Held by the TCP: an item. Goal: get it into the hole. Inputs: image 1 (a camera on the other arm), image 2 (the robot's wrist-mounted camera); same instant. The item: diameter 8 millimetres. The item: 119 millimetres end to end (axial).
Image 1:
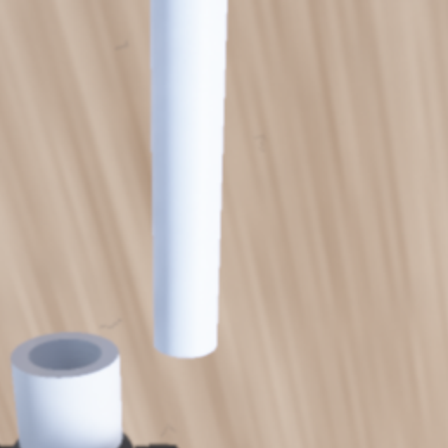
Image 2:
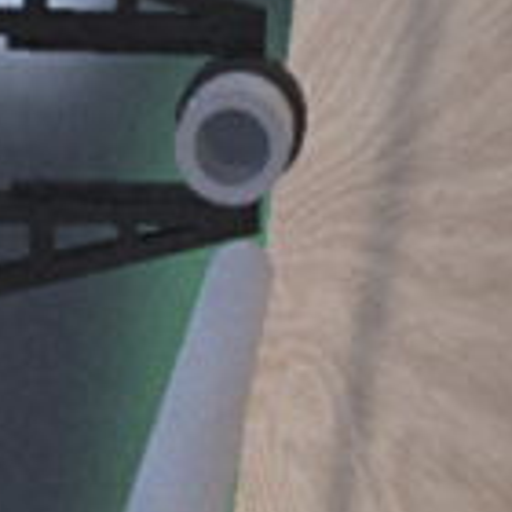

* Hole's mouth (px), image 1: [65, 353]
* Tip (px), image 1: [184, 343]
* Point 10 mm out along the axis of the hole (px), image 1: [59, 279]
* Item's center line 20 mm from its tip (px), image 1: [186, 187]
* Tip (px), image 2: [241, 273]
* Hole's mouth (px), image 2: [231, 147]
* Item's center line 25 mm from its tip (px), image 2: [225, 332]
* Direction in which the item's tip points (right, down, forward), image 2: [0.04, -0.38, 0.92]
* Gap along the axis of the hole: 0.7 mm
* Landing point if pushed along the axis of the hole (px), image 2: [242, 272]
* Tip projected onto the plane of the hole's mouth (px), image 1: [184, 348]
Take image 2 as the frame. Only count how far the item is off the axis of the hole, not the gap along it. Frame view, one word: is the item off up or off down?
down
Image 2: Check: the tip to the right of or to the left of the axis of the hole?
Right
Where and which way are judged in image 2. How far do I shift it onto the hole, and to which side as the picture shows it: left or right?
1.1 mm to the left
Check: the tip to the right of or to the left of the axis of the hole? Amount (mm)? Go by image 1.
Right, 15.3 mm
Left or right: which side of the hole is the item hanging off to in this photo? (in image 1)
right
